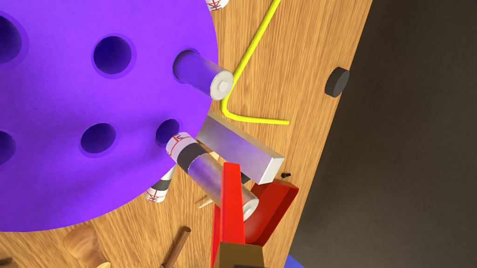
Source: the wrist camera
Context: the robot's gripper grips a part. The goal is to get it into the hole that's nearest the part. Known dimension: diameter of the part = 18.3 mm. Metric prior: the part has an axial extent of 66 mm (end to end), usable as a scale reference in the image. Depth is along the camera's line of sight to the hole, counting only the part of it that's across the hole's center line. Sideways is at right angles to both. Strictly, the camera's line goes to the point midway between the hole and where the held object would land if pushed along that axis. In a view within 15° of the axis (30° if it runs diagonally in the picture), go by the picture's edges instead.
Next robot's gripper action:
Swing the part's tail end 5 degrees toward the top of the picture, pivoting on its tip. Move the part 2 mm toward the top of the picture and 1 mm away from the viewer. Then guide it straight in.

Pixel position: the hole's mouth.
(169, 132)

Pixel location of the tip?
(177, 143)

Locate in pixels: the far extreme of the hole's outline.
(176, 138)

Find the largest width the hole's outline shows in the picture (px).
29 px

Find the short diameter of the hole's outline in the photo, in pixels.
19 px

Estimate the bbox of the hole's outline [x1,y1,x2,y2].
[157, 120, 181, 145]

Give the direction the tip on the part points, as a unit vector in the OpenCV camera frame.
[-0.68, -0.55, 0.49]

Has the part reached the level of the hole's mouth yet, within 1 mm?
no

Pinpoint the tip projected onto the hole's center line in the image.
(180, 141)

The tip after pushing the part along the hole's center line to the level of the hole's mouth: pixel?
(166, 134)
